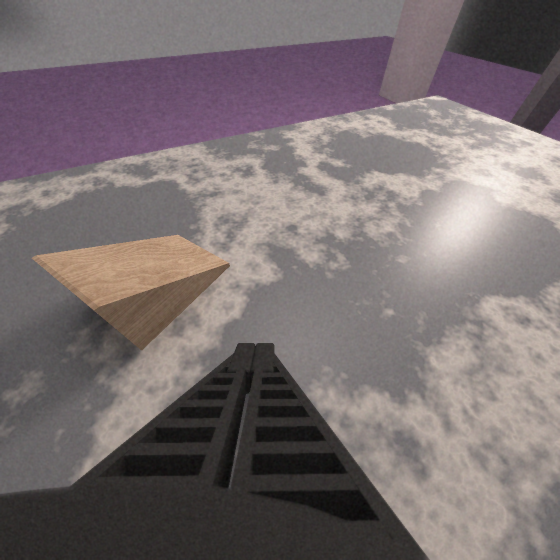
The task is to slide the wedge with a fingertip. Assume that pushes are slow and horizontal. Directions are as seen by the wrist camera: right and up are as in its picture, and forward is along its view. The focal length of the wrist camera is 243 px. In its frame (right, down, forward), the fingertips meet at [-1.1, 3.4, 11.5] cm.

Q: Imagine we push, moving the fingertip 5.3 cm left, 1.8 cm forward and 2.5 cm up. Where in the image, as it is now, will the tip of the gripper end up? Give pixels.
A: [161, 297]

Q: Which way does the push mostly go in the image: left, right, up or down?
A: left

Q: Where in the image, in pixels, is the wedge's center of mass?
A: [139, 281]

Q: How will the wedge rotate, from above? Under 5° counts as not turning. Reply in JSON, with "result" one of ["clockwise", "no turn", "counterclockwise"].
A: {"result": "no turn"}

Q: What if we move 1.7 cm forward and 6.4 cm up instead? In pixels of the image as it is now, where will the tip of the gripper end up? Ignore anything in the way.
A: [258, 225]
